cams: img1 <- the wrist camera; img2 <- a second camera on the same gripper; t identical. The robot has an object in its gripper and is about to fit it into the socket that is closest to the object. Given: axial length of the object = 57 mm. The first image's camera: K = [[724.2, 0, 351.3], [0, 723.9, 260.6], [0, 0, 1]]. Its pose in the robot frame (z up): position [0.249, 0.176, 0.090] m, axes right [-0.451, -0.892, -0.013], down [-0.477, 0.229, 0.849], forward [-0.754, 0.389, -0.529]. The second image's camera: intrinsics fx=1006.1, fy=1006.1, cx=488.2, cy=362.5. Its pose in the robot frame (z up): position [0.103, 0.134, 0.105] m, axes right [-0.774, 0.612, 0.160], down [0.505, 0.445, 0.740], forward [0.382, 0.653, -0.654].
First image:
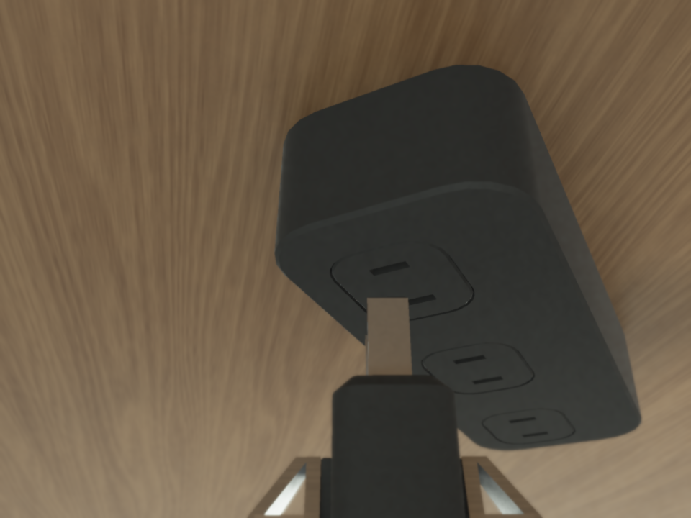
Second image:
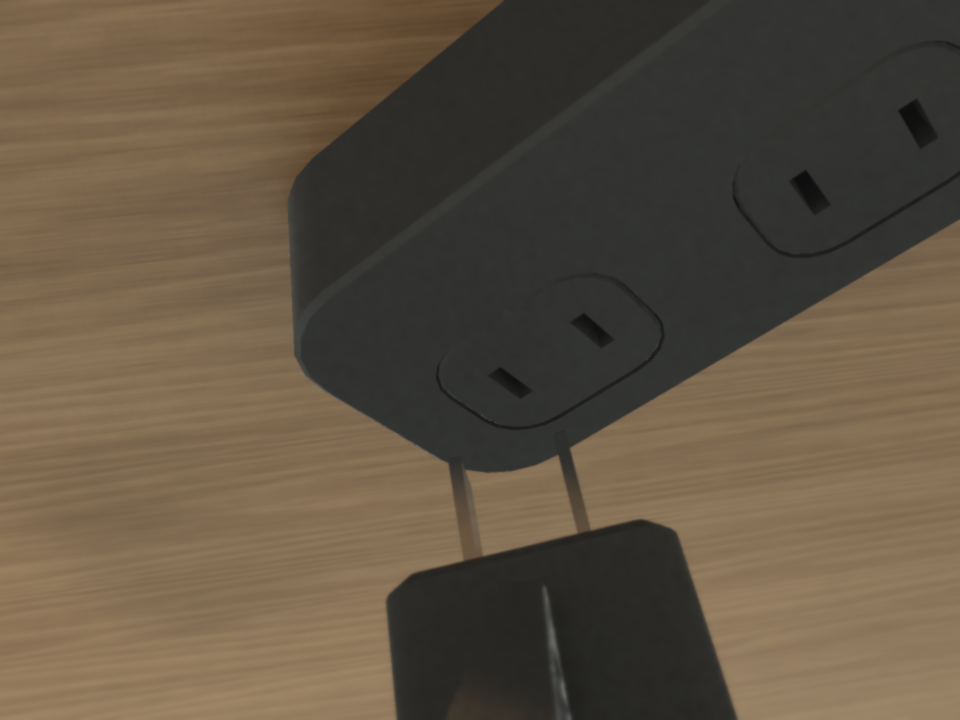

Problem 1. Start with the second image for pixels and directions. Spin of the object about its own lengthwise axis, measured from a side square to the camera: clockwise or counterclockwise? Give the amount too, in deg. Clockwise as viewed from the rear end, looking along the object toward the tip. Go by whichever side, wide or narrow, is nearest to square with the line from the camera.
counterclockwise, 3.4°
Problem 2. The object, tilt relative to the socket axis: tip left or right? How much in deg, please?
right, 0.4°
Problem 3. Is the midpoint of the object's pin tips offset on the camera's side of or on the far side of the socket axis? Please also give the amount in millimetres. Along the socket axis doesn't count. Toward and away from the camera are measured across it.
far side, 3.9 mm
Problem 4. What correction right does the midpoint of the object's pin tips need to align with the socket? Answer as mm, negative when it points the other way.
+7.6
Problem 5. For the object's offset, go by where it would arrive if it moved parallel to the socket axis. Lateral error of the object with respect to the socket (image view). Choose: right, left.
Left
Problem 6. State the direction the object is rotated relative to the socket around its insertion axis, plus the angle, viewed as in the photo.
clockwise, 27.1°
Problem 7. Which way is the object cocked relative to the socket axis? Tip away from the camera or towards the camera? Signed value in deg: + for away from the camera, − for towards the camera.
+1.0
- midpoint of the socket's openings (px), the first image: (403, 285)
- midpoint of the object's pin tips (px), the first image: (385, 317)
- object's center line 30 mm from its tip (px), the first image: (391, 506)
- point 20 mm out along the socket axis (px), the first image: (407, 390)
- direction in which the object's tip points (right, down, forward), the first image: [-0.01, -0.85, 0.53]
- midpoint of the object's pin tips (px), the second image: (510, 458)
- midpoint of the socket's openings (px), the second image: (550, 357)
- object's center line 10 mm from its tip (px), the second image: (525, 528)
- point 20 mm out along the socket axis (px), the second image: (587, 491)
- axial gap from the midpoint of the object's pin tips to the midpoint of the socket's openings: 10.5 mm
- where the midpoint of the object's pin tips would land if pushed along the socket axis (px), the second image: (496, 391)
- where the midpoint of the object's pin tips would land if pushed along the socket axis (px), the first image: (384, 262)
